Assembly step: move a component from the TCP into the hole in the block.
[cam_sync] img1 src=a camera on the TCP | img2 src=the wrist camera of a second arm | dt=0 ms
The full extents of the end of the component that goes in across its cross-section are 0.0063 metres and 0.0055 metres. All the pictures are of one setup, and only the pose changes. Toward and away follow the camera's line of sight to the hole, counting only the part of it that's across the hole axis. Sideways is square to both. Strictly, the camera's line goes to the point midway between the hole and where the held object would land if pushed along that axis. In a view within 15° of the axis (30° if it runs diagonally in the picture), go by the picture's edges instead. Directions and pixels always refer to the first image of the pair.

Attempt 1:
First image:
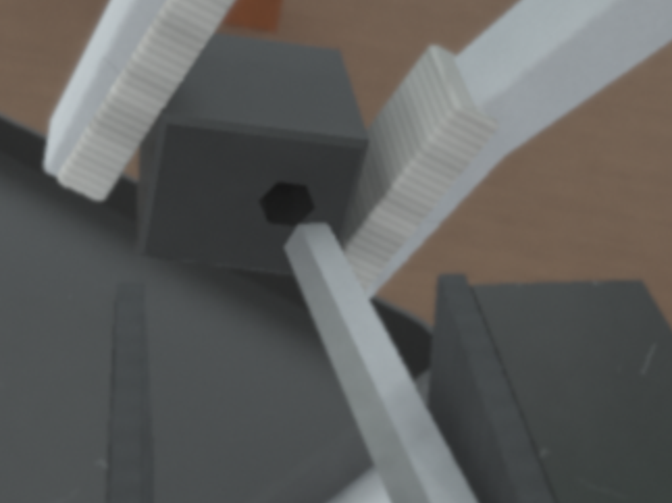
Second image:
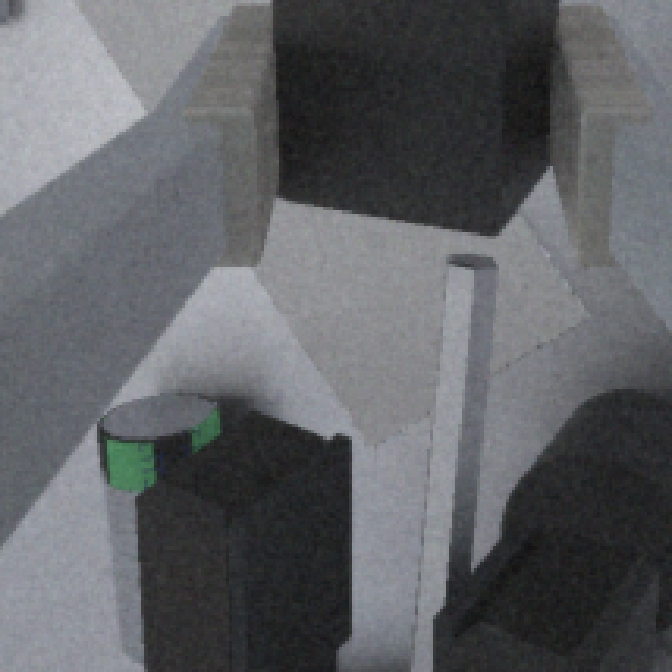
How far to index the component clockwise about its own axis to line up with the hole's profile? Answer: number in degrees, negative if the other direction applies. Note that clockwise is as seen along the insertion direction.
+8
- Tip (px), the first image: (311, 245)
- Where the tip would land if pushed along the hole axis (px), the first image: (303, 209)
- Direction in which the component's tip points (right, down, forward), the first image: [-0.03, -0.21, 0.98]
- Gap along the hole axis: 7.5 mm

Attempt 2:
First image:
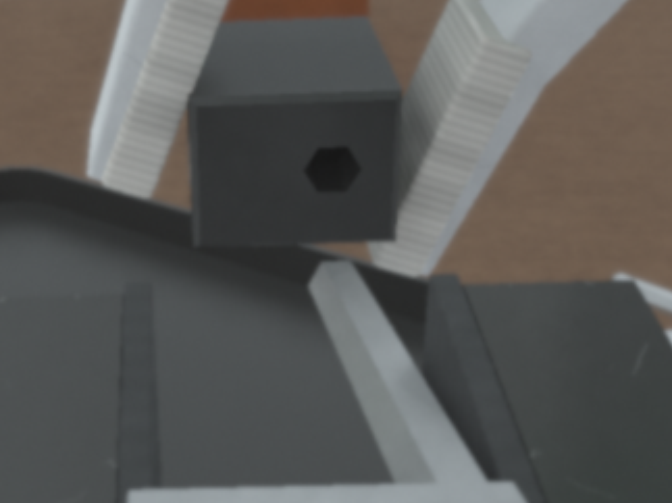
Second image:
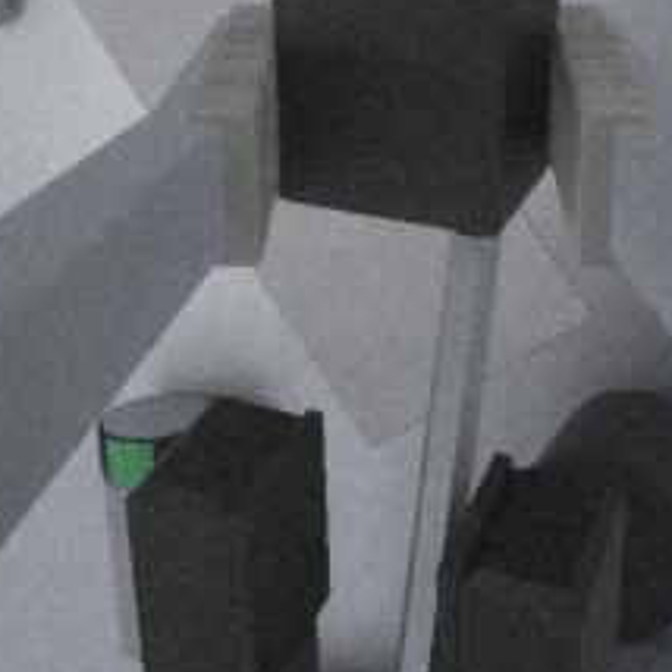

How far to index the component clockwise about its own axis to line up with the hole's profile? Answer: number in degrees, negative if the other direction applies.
0
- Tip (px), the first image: (336, 284)
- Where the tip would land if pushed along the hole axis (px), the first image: (325, 244)
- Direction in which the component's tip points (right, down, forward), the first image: [0.03, -0.07, 1.00]
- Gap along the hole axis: 8.8 mm

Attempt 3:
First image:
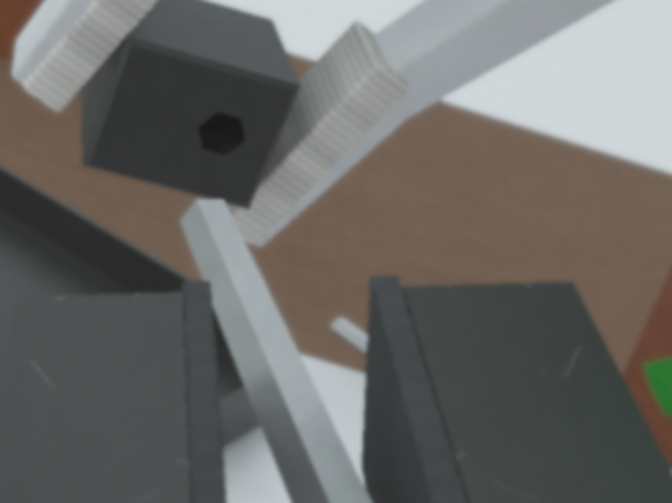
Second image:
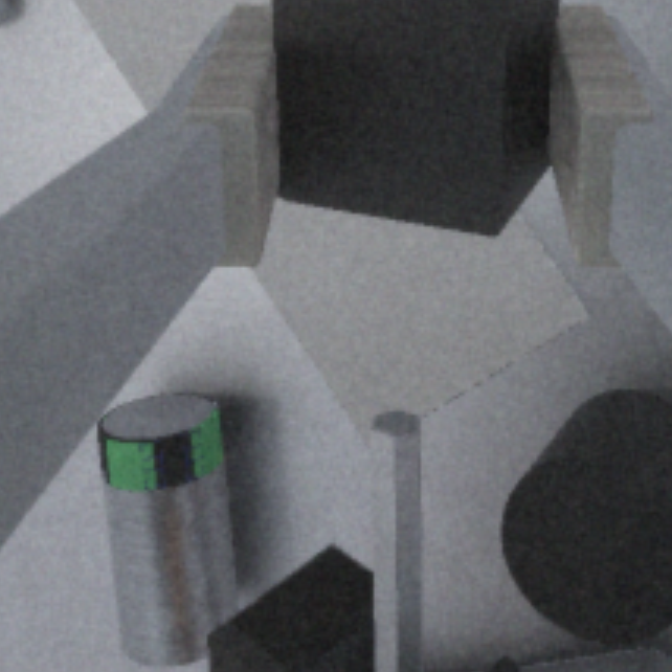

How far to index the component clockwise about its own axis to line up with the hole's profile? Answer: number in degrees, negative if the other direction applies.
+12
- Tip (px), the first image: (206, 220)
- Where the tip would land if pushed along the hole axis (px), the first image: (185, 111)
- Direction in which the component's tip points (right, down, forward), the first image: [-0.14, -0.32, 0.94]
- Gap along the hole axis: 28.3 mm

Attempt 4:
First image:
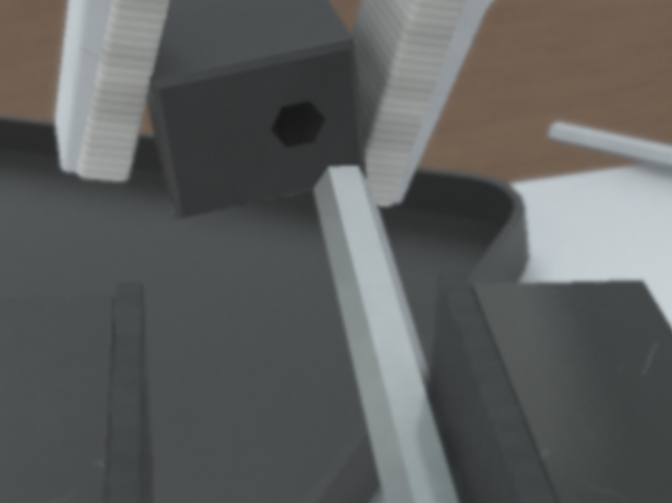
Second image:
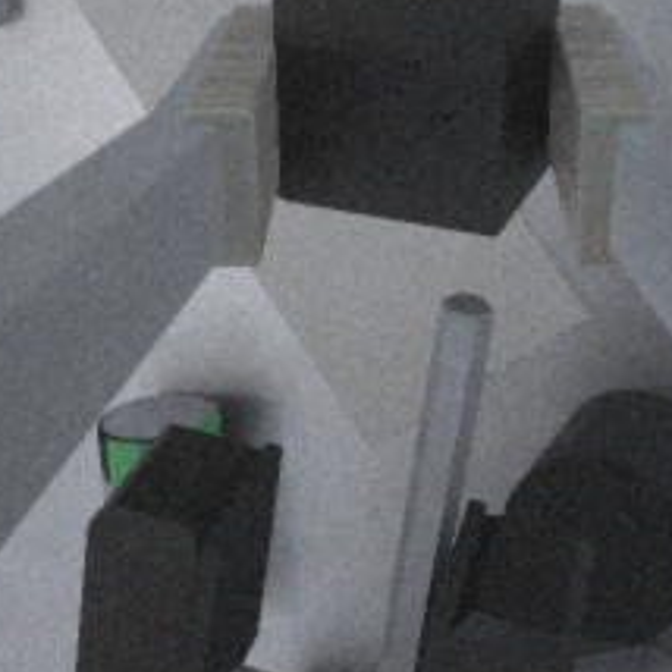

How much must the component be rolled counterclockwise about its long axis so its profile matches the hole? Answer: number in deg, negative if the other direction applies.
+7
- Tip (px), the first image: (341, 186)
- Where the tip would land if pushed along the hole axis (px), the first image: (312, 127)
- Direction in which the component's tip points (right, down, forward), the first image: [0.02, -0.43, 0.90]
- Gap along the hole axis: 13.2 mm

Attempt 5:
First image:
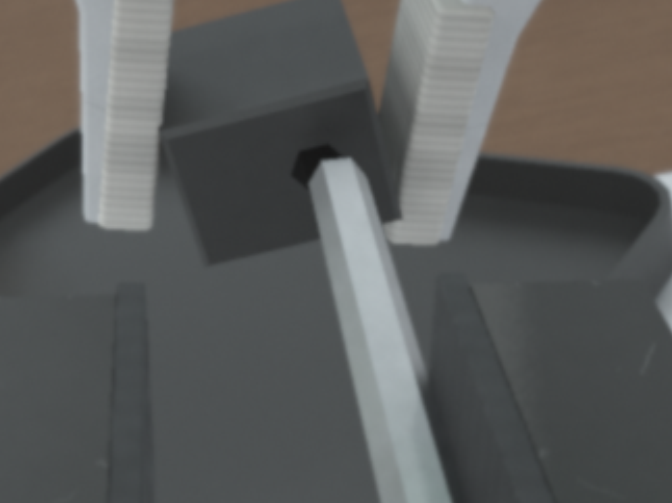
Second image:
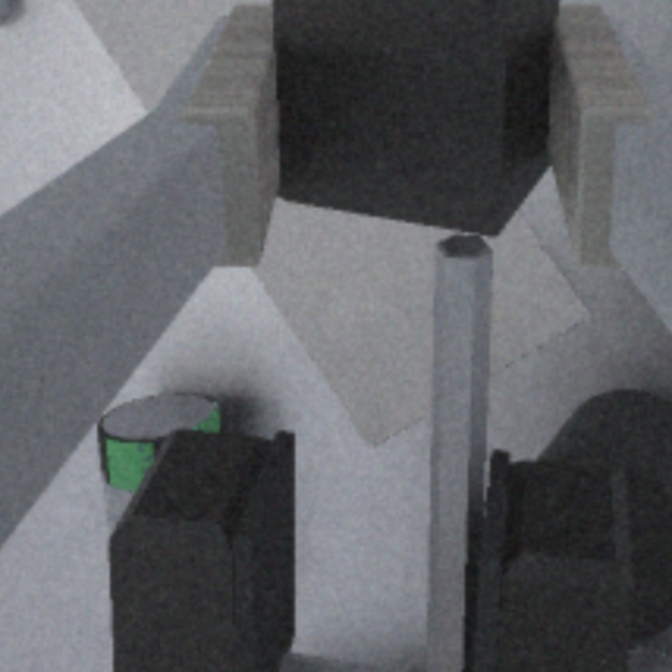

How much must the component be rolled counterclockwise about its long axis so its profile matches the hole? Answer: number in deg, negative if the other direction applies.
+9
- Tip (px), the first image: (337, 178)
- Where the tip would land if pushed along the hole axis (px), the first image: (330, 154)
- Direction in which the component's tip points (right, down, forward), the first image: [0.01, -0.46, 0.89]
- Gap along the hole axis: 5.0 mm
